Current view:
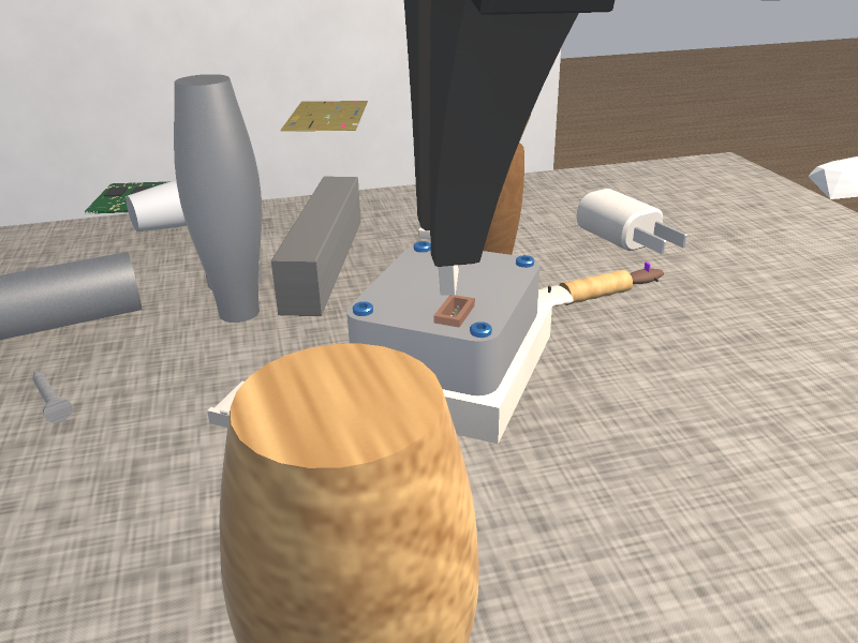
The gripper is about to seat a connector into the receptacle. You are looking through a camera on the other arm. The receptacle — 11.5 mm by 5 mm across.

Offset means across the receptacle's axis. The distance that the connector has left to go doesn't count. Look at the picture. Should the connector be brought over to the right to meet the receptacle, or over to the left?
right
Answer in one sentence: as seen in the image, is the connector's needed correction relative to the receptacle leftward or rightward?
Its needed correction is rightward.
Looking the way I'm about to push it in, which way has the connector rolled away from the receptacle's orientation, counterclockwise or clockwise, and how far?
Counterclockwise, 14°.
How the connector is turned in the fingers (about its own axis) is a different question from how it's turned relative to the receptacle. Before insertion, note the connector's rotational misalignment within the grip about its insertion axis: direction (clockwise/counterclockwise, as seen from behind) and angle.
Clockwise, 19°
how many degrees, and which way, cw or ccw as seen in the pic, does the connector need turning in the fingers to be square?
19° ccw
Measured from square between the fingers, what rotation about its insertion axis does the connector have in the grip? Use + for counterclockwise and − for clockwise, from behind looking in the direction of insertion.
-19°
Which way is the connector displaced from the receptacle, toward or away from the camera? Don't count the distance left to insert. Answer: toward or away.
toward
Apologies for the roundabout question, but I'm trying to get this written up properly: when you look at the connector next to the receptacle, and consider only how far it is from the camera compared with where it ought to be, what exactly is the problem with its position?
It's too close to the camera
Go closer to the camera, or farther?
Farther.
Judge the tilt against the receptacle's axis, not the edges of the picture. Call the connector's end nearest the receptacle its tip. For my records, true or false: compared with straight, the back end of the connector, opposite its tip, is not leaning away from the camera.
True
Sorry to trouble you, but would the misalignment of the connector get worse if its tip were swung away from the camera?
Yes
